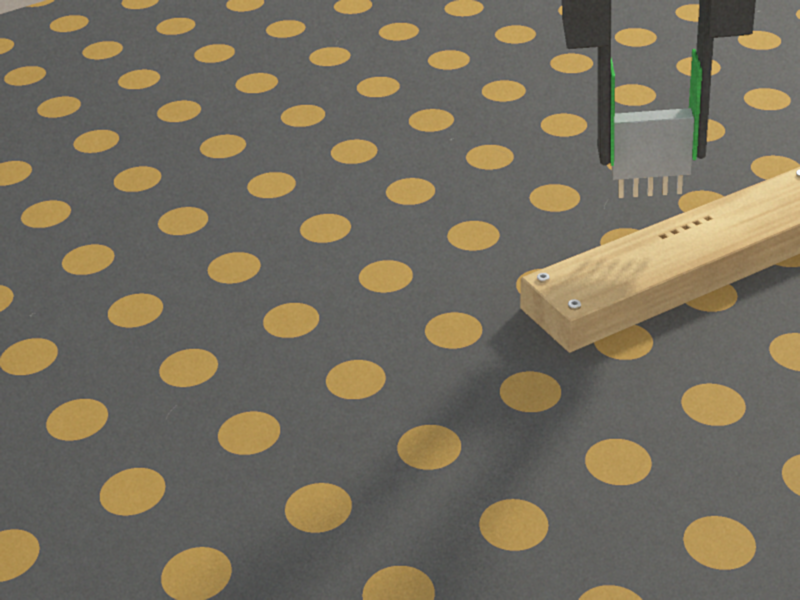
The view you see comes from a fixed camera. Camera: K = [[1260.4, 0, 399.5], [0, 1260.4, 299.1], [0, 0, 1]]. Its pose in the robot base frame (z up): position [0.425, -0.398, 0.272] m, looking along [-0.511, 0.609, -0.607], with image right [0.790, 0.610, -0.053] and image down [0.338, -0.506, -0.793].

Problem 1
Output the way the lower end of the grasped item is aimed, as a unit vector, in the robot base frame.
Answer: [0.01, 0.07, -1.00]
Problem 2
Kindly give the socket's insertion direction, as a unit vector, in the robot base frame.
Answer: [0.00, 0.00, -1.00]
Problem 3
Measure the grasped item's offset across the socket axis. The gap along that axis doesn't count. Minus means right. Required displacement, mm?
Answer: -13 mm
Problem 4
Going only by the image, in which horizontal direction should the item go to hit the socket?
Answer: Rightward
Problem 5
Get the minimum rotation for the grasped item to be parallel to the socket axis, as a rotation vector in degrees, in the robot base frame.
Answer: [-4, 0, 0]
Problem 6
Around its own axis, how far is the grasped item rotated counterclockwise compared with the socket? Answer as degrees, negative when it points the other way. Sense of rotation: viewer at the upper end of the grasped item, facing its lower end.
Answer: -31
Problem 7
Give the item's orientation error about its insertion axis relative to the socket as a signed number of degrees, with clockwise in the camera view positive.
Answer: 31°
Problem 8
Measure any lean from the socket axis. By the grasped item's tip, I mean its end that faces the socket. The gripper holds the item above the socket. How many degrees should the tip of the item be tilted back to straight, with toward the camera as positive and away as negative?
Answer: +3°
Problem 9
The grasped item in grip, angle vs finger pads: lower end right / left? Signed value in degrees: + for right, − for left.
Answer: 0
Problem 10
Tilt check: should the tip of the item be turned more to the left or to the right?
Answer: left
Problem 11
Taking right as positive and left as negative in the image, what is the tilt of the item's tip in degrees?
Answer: 2°
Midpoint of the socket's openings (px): [685, 227]
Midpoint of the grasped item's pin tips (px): [650, 194]
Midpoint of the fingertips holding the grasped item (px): [650, 152]
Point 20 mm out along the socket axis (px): [690, 179]
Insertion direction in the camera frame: [0.05, 0.79, 0.61]
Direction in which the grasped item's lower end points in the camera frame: [0.10, 0.76, 0.64]
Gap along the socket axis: 14 mm
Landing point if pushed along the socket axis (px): [647, 227]
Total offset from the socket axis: 14 mm
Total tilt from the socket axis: 4°
